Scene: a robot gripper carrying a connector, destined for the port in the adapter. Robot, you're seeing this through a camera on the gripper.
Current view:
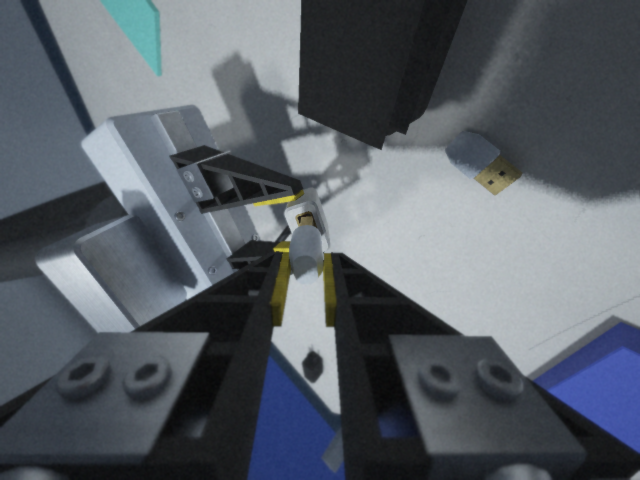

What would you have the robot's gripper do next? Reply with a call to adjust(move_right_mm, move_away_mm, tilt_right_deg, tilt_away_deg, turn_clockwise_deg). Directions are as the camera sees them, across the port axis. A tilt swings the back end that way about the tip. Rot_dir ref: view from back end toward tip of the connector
adjust(0.0, 0.1, 0, 0, -12)
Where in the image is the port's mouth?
[308, 229]
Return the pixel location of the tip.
[308, 230]
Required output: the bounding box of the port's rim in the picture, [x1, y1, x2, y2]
[296, 212, 319, 244]
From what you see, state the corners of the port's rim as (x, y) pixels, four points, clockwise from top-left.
[296, 216], [309, 212], [319, 240], [307, 244]
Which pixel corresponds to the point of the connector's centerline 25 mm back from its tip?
[306, 262]
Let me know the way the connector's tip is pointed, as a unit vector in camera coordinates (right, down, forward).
[-0.01, -0.43, 0.90]
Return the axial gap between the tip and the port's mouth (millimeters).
2 mm
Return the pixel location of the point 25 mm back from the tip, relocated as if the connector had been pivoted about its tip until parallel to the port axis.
[306, 262]
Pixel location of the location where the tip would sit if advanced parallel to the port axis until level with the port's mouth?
[308, 229]
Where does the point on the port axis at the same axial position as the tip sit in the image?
[308, 230]
